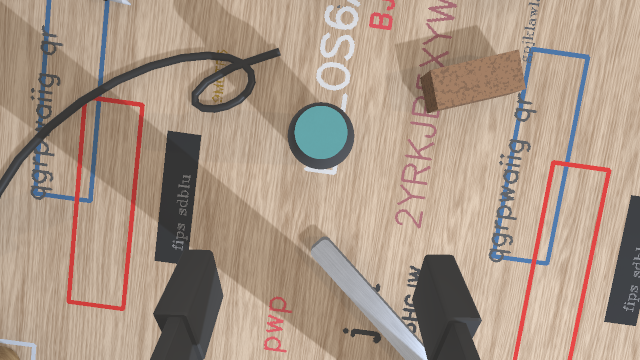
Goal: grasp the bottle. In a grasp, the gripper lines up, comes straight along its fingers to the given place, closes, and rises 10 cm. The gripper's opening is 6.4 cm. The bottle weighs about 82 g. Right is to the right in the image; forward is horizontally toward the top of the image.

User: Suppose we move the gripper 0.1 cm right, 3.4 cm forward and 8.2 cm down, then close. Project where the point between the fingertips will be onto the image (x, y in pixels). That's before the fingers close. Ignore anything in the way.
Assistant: (320, 163)

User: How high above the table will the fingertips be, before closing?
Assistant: 8.8 cm

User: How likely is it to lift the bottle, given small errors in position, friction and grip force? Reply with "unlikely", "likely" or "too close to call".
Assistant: too close to call

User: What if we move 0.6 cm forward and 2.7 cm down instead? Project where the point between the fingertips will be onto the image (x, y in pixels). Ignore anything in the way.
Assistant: (318, 237)

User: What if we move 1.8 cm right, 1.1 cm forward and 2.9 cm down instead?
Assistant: (362, 222)

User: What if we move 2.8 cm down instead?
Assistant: (318, 250)

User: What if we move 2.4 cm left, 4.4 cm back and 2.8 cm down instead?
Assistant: (261, 353)

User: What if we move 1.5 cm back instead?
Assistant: (318, 322)

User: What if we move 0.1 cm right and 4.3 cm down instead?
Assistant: (321, 240)

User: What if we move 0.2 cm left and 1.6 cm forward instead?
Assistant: (312, 226)
